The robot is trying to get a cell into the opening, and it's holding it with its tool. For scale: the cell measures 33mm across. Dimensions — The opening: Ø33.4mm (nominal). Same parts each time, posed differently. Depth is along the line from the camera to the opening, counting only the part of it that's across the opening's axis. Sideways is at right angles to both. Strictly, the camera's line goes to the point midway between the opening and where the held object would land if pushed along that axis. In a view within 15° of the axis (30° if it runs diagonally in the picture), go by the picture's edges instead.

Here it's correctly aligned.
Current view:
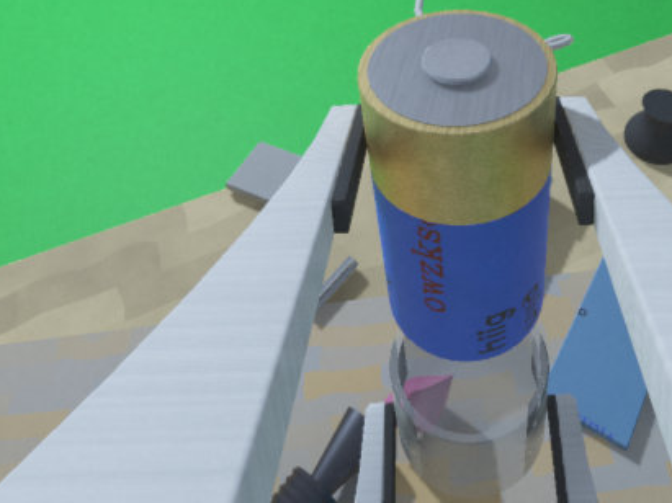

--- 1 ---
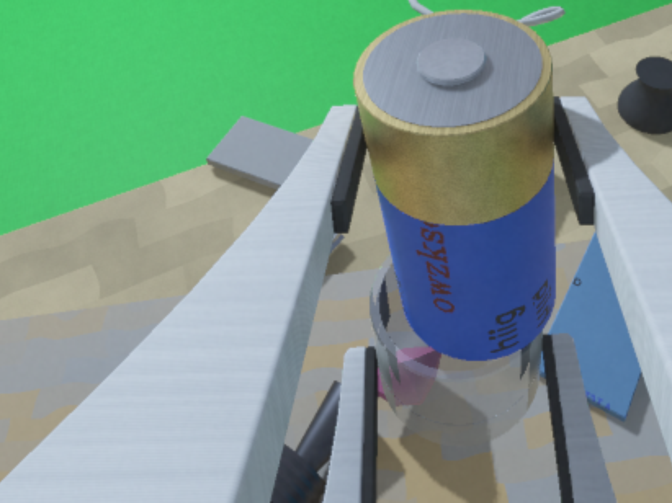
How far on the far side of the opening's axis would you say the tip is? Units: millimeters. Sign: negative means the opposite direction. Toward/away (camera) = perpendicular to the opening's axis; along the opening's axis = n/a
0.2
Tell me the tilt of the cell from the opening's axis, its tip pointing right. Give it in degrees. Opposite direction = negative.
3
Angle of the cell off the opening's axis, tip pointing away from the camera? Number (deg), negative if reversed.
0
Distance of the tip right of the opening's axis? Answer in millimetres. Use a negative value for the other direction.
4.7
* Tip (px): [478, 287]
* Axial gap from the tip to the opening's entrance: 2.1 mm

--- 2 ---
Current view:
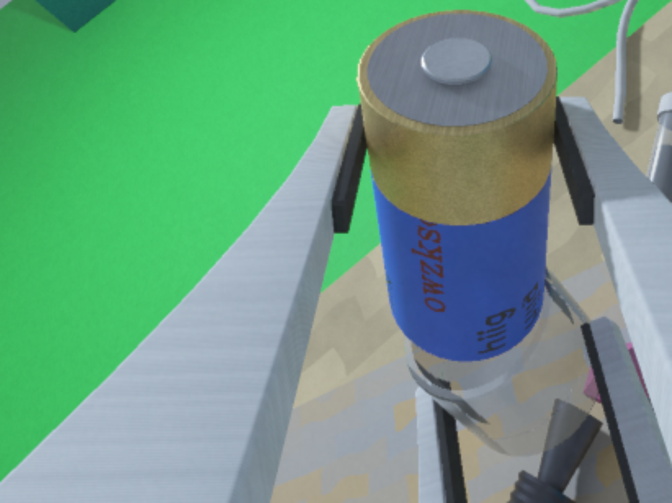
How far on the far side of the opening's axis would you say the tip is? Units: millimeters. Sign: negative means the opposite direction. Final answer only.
-1.5
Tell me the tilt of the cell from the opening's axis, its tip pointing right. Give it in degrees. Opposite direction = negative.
-23
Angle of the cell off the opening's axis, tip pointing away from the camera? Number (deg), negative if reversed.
18
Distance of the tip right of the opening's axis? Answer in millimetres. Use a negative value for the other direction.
2.2
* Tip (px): [465, 288]
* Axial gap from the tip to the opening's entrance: 8.5 mm

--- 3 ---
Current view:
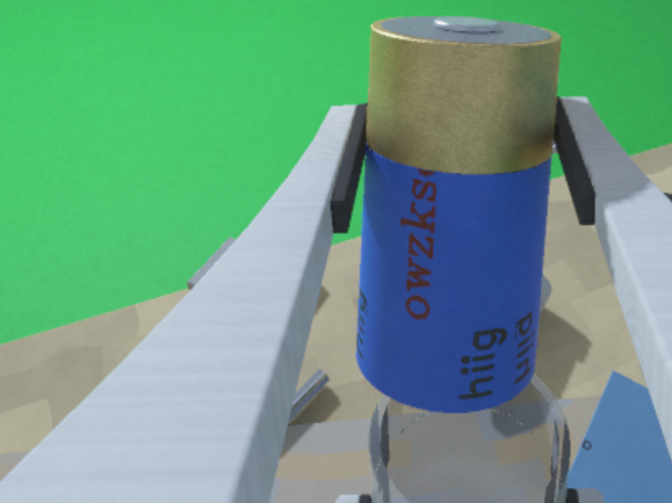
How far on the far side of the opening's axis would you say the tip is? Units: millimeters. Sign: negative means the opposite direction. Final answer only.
4.3
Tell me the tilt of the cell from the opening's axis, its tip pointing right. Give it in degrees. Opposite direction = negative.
-3
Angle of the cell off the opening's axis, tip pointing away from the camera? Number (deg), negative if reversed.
-16
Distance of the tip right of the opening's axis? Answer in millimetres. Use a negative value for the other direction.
-4.6
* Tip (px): [445, 353]
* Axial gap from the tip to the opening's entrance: 14.8 mm

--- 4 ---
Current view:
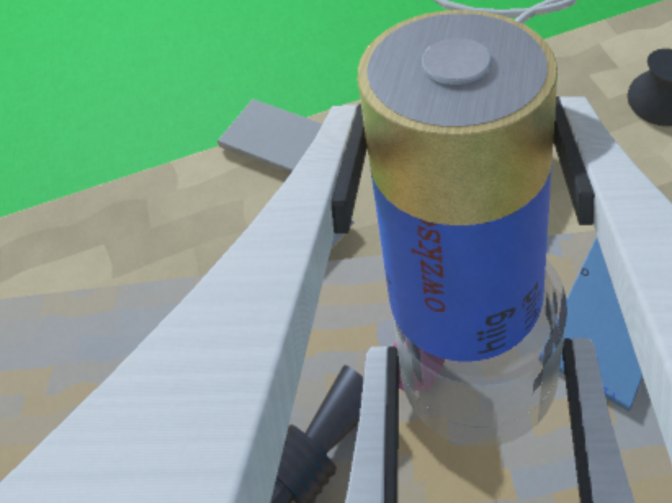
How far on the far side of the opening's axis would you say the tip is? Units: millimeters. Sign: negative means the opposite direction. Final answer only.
0.2
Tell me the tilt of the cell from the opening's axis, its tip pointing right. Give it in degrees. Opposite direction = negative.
1
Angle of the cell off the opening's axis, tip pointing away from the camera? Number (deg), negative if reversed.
-2
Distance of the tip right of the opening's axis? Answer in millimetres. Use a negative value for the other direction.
-2.9
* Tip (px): [465, 288]
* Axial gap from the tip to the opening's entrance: 3.9 mm

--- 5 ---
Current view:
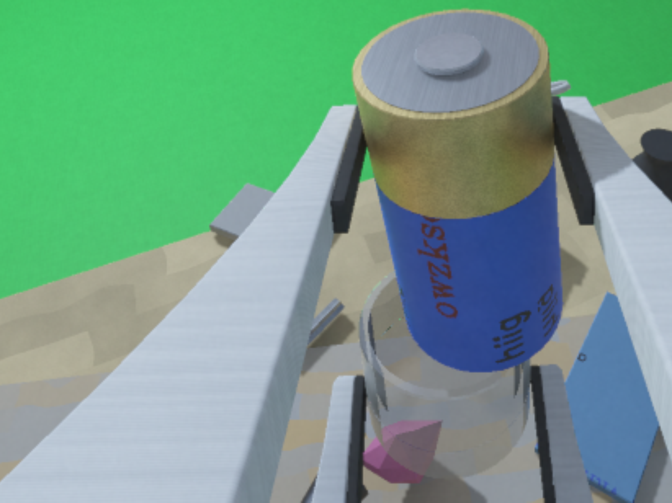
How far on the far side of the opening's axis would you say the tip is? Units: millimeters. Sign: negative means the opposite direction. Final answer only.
-2.9
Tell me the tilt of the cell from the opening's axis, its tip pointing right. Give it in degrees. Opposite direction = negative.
4
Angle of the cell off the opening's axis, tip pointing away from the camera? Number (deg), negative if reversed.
3
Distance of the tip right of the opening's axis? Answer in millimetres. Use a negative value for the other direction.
8.4
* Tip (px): [482, 300]
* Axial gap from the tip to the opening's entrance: 8.8 mm
